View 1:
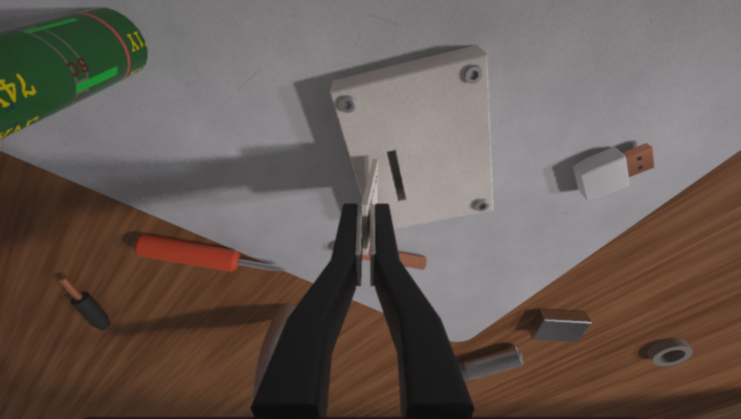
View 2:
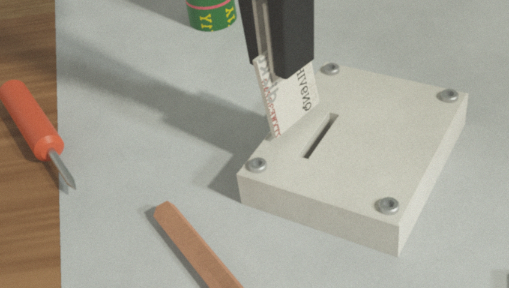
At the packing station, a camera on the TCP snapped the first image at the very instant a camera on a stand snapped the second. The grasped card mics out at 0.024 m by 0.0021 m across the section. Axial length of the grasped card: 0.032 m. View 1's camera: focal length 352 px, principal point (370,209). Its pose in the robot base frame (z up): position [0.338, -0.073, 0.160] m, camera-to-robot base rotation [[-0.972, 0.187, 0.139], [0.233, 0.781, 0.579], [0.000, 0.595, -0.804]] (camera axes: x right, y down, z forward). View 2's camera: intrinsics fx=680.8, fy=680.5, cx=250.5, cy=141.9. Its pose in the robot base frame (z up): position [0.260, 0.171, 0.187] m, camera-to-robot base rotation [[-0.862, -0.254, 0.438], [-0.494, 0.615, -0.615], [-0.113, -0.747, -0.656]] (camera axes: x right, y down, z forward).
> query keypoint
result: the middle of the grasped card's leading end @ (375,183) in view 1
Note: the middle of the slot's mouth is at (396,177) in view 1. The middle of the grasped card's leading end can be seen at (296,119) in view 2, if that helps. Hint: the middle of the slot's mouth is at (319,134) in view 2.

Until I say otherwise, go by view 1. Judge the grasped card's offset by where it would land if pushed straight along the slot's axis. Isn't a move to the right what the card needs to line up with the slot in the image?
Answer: Yes
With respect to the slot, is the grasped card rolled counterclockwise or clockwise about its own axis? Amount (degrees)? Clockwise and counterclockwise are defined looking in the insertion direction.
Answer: clockwise, 13 degrees
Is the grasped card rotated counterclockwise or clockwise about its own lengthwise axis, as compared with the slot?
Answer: clockwise
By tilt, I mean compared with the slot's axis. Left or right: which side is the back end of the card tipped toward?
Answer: Left
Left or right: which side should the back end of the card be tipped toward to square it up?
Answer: Right
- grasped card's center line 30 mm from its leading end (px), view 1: (365,228)
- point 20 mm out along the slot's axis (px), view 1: (399,203)
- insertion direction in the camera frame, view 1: [0.00, -0.60, 0.80]
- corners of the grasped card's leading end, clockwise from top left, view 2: (272,137), (315,101), (319,102), (276,138)
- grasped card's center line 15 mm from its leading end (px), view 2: (288,85)
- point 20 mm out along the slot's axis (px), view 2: (316,89)
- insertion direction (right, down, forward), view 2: [0.11, 0.75, 0.66]
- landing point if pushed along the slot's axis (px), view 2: (297,126)
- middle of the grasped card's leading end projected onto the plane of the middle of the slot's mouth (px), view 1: (375,179)
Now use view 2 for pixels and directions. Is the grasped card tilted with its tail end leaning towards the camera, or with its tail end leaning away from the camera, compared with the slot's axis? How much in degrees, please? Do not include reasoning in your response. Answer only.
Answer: away, 4 degrees
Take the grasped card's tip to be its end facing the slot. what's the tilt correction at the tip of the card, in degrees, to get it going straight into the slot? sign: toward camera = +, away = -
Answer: -4°
